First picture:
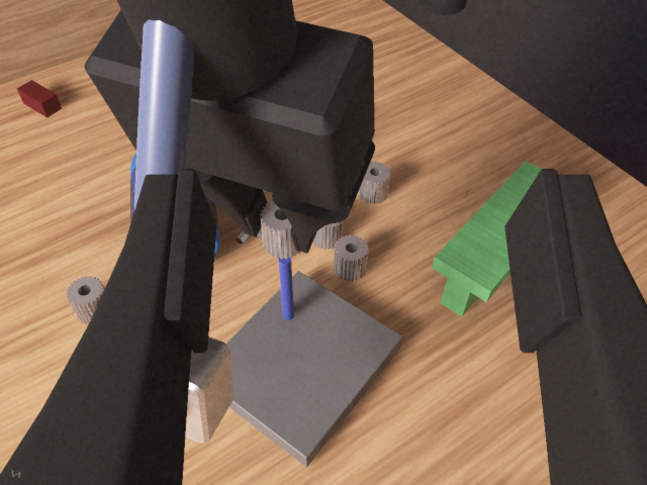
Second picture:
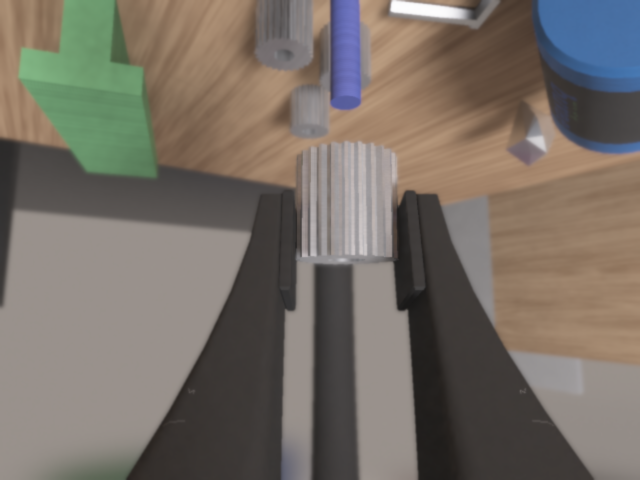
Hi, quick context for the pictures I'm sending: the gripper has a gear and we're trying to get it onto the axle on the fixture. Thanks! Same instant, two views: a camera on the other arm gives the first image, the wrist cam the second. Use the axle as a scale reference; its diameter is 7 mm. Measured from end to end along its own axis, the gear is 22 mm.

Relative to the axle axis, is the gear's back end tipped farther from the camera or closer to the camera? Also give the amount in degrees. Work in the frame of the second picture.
0 degrees
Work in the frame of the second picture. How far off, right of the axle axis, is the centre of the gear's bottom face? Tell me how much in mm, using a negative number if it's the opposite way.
-0.1
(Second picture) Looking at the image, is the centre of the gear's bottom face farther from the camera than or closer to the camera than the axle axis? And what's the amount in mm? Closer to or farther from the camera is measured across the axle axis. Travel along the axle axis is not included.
0.2 mm farther
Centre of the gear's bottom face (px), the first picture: [284, 242]
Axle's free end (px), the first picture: [284, 258]
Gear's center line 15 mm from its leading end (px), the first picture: [282, 223]
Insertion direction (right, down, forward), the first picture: [-0.01, 0.63, 0.77]
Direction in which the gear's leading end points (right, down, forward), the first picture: [-0.01, 0.63, 0.78]
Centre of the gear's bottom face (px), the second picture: [345, 159]
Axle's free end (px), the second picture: [345, 103]
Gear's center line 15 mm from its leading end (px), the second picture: [346, 226]
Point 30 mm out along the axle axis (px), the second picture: [346, 233]
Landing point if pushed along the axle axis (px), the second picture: [345, 103]
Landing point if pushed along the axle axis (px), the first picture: [285, 258]
